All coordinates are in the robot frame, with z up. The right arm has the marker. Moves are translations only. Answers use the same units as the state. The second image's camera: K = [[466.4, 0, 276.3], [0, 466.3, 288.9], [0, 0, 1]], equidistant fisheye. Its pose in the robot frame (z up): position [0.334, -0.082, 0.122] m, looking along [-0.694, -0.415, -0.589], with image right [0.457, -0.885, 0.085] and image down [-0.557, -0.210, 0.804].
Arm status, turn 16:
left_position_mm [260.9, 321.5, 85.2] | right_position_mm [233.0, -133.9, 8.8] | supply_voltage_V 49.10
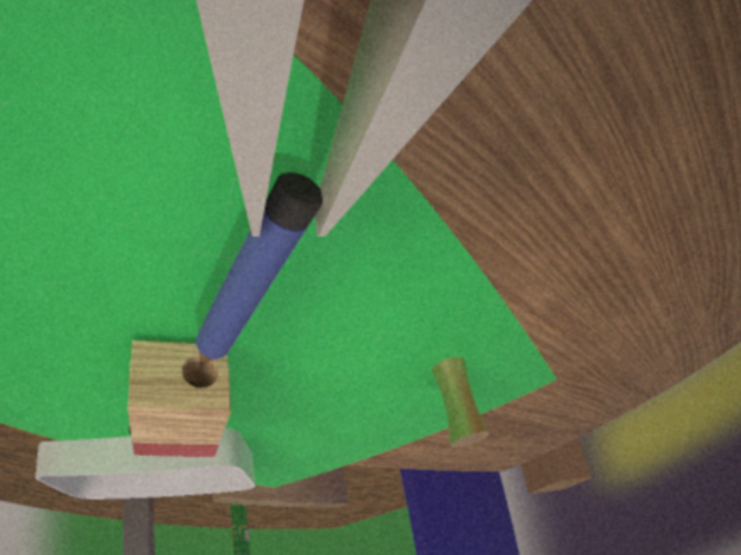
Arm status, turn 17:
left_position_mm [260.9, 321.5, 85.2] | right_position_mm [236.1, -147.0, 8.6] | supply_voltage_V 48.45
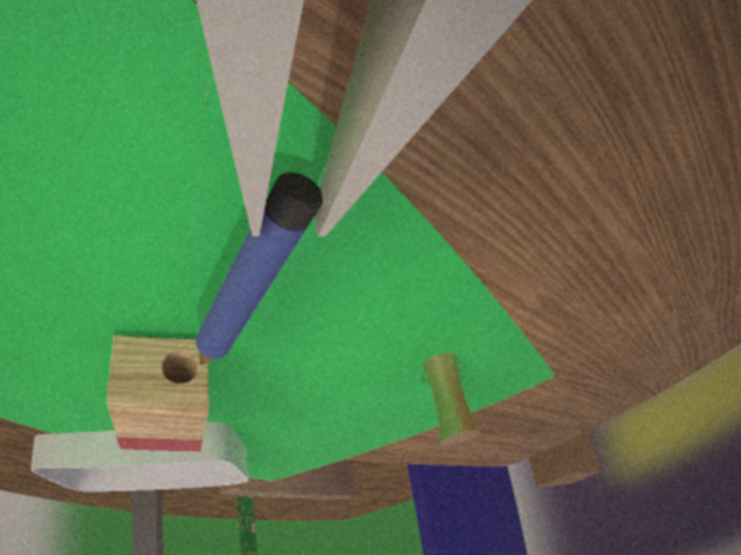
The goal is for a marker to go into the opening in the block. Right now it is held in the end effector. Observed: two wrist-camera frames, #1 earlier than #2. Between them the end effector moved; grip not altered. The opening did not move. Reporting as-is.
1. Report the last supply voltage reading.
48.45 V
